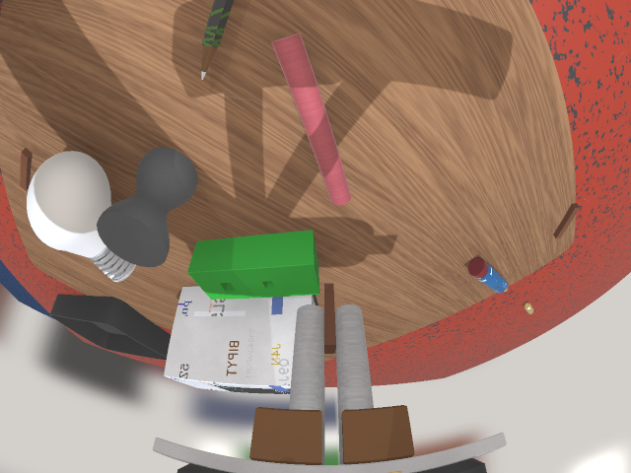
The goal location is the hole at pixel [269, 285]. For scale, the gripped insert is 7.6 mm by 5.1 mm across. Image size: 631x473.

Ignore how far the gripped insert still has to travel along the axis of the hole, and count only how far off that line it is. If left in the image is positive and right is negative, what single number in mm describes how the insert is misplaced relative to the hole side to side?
-33.9 mm
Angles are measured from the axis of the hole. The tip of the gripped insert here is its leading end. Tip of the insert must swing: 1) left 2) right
1
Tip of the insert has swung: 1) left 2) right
2
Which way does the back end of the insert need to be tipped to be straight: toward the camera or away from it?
The back end needs to be tipped away from the camera.
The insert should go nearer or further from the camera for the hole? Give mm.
Further, 10.9 mm.
